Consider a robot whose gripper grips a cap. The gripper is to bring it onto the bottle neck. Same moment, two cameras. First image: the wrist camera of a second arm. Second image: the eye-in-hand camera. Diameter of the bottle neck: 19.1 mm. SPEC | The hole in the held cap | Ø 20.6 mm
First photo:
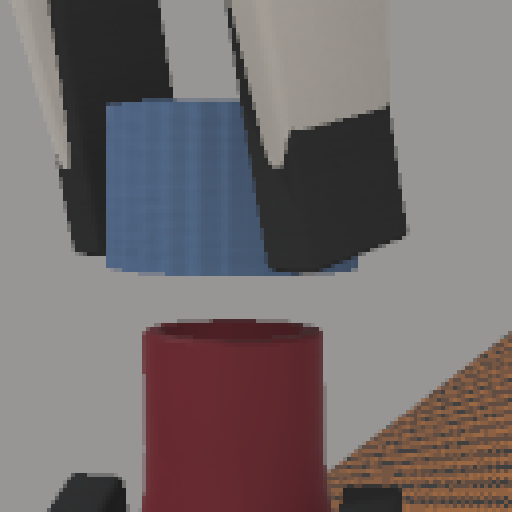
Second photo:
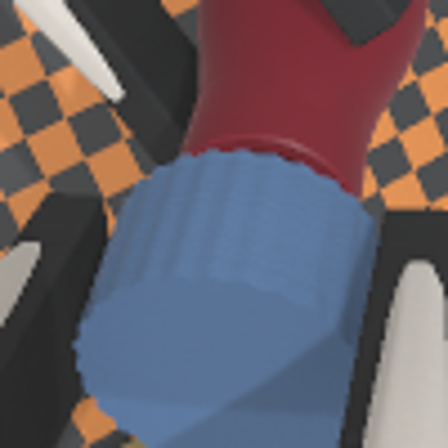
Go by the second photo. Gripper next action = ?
It's lined up and straight, so push it straight on.
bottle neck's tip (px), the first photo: (232, 329)
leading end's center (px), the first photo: (232, 266)
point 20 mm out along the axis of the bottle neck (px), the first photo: (232, 137)
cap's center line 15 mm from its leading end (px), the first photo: (232, 122)
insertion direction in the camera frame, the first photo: [0.00, 1.00, -0.02]
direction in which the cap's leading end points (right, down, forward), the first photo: [0.00, 1.00, -0.02]
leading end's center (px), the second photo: (251, 255)
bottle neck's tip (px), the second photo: (262, 210)
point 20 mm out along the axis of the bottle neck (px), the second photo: (227, 357)
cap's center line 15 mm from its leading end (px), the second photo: (224, 371)
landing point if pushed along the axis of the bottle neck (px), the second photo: (262, 210)
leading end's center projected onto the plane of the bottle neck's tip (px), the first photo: (232, 329)
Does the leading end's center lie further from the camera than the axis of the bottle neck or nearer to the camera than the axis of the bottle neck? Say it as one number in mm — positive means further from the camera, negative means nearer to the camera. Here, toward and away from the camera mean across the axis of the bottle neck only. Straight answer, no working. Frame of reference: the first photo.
0
